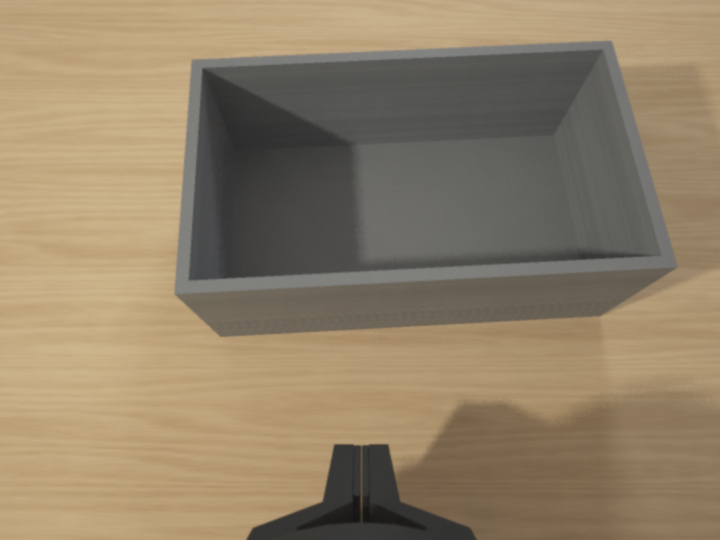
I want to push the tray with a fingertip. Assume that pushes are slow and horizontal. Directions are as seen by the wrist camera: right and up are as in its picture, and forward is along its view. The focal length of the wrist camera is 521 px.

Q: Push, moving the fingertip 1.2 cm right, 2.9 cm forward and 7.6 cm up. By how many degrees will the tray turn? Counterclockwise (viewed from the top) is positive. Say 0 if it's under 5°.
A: 0
